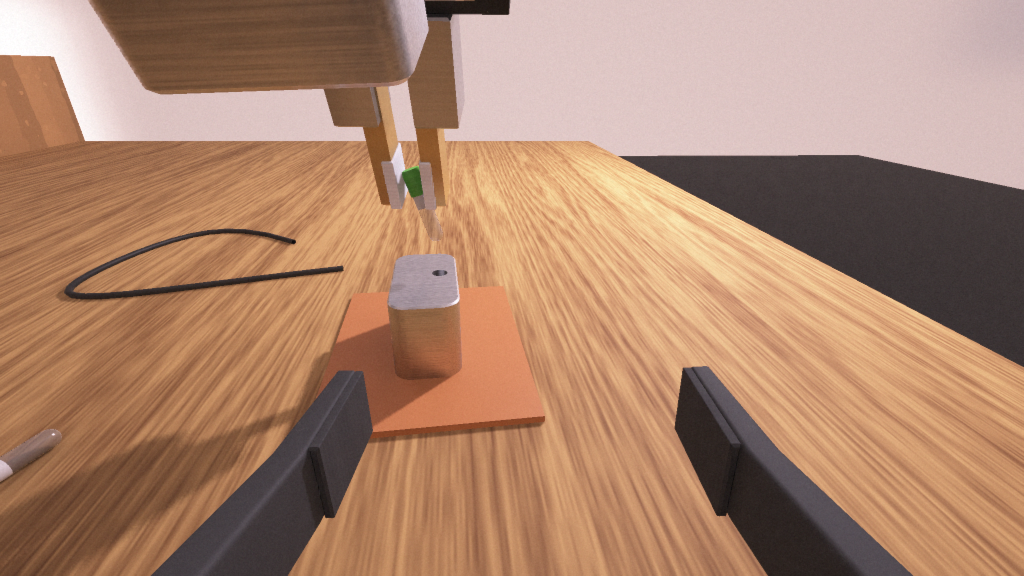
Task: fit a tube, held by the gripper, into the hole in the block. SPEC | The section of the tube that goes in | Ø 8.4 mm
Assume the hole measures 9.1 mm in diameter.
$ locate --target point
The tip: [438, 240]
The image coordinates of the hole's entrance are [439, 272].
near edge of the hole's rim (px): [439, 275]
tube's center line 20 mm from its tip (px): [425, 207]
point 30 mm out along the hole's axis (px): [436, 223]
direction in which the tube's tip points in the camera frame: [0.30, 0.87, 0.40]
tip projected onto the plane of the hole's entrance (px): [440, 272]
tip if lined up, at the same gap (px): [437, 241]
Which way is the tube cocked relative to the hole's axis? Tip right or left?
right
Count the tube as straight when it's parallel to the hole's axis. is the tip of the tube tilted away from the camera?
no
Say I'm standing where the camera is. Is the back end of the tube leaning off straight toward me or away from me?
Away
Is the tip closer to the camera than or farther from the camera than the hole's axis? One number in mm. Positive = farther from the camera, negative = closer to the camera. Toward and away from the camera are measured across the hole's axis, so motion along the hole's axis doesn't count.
1.0
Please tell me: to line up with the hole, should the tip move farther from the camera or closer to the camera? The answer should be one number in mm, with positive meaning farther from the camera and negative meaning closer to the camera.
-1.0
